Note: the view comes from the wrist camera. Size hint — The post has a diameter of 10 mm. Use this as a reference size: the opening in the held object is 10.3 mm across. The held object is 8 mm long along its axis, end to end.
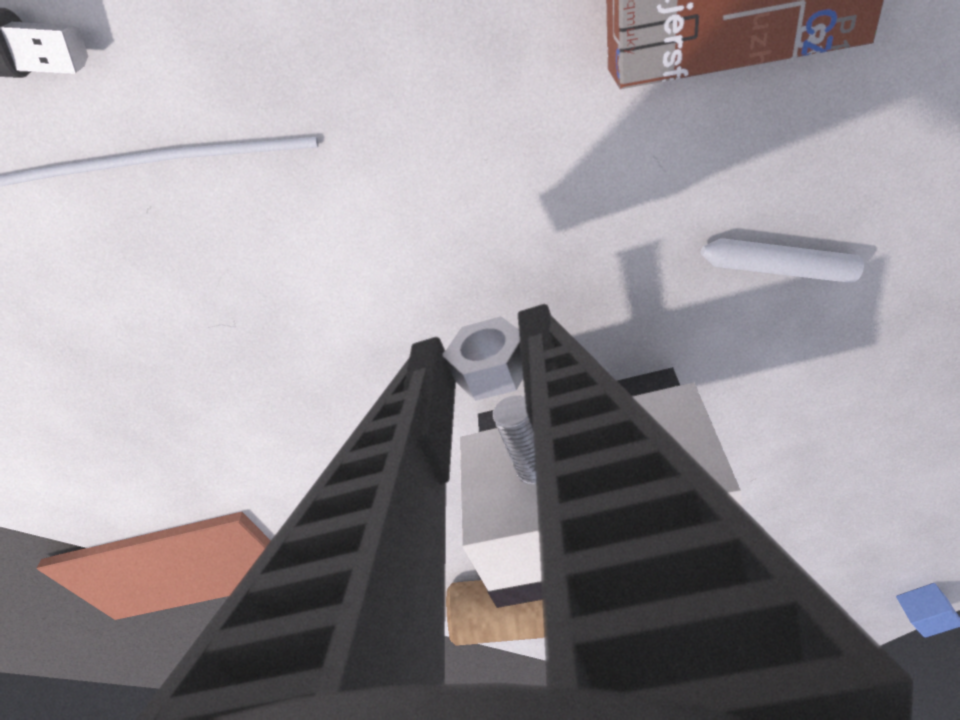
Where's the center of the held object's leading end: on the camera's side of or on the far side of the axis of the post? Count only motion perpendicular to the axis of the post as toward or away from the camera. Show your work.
Leading end at (493, 371), post at (512, 409)
Gap along the axis ≈ 11.9 mm
Pushed straight on, it lands at (507, 406)
Its miss has a component of 4.2 px away from the camera
Scale that way ≈ 3.02 px/mm
Offset = 4.2 / 3.02 = 1.4 mm
Answer: far side
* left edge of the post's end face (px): (493, 417)
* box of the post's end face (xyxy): [492, 394, 532, 425]
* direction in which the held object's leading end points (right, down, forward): [0.31, 0.71, 0.64]
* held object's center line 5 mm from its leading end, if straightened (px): (487, 355)
